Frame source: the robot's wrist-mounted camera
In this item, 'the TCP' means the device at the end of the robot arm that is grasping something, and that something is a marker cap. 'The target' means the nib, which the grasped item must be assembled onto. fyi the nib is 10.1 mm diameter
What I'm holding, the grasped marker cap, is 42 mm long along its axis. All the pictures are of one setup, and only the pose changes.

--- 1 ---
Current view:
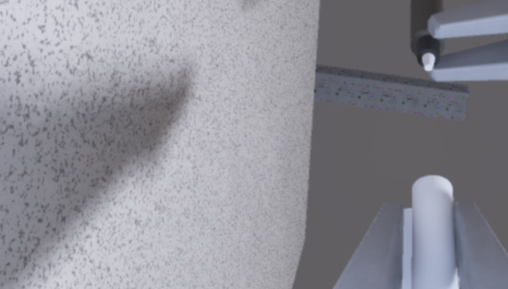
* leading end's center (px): [432, 188]

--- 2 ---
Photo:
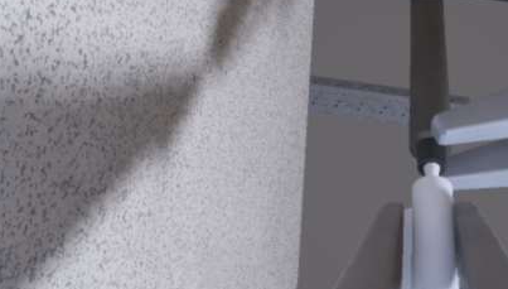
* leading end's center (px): [432, 188]

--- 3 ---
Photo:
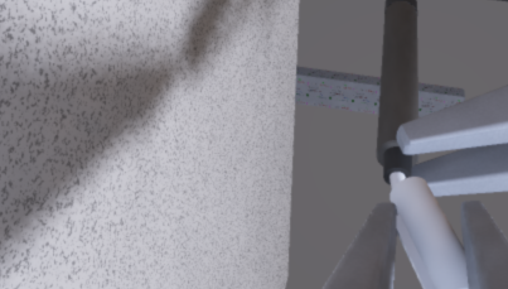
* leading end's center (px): [408, 191]

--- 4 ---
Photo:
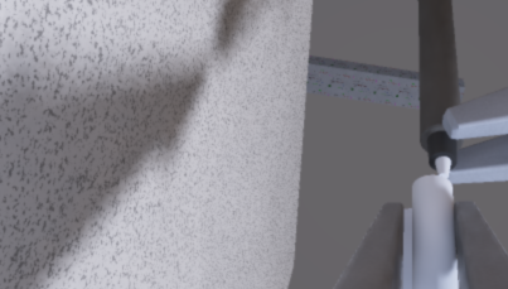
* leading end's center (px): [432, 187]

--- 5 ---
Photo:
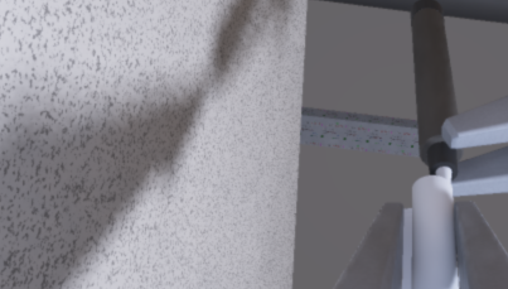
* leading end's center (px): [432, 188]

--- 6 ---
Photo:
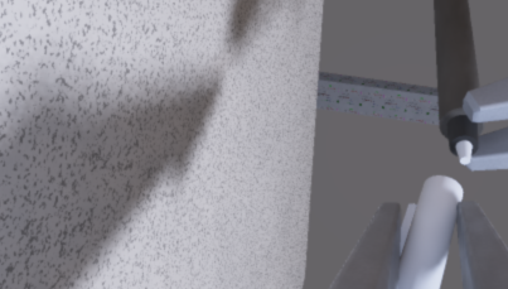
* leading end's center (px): [443, 189]

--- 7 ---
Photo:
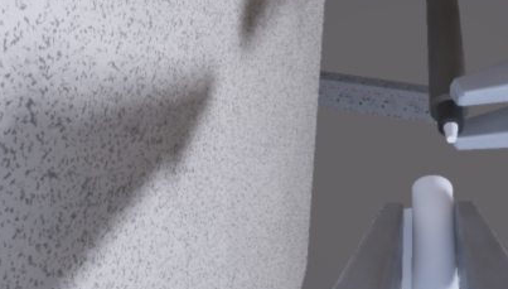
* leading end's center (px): [432, 188]

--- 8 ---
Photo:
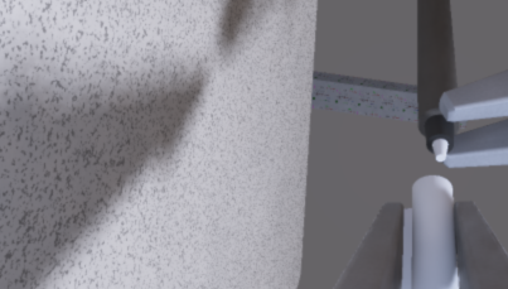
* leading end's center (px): [432, 188]
